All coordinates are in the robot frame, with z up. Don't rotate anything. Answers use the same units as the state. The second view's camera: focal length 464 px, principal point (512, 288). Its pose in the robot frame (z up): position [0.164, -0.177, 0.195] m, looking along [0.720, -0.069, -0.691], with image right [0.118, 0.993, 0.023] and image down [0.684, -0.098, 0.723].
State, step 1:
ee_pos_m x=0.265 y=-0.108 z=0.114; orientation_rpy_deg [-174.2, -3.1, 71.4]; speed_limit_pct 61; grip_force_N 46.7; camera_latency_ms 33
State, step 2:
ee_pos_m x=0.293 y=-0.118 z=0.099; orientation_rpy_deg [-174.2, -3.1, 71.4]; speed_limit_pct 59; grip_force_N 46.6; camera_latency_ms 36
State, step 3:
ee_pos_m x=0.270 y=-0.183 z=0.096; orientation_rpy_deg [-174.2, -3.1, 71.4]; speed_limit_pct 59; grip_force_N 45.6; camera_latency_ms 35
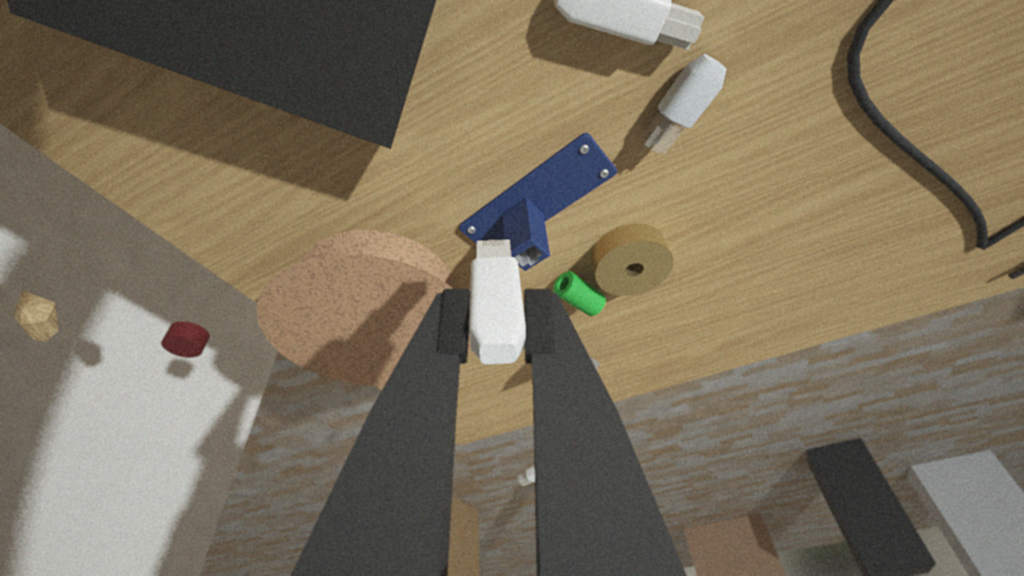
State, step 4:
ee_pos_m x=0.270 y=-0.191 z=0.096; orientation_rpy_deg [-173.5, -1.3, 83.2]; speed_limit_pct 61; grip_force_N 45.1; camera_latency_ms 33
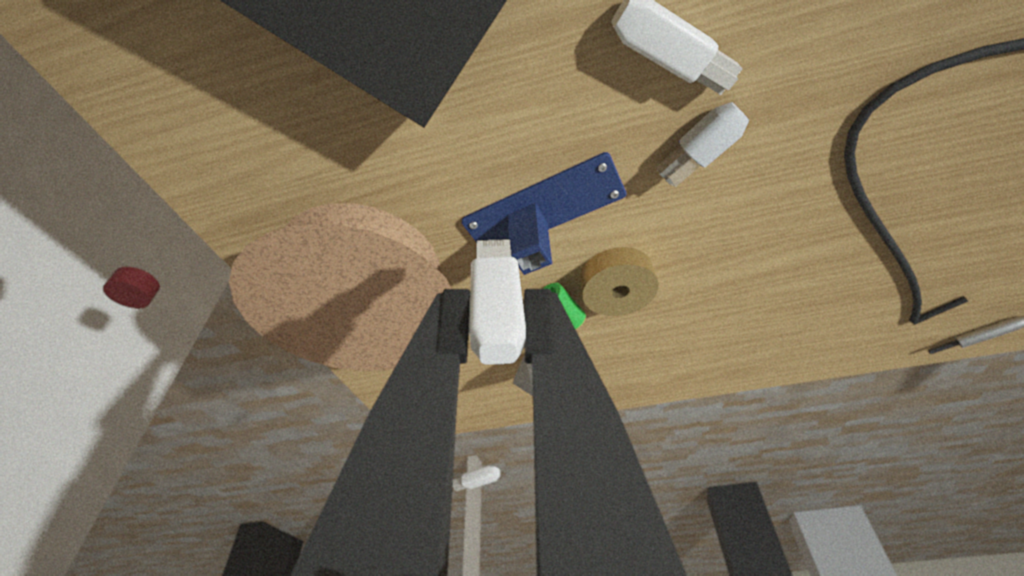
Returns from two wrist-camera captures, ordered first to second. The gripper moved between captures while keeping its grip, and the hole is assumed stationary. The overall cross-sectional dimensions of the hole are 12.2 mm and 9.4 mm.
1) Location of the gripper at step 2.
x=0.293 y=-0.118 z=0.099
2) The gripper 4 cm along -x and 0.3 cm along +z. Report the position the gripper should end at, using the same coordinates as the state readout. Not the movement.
x=0.230 y=-0.191 z=0.099
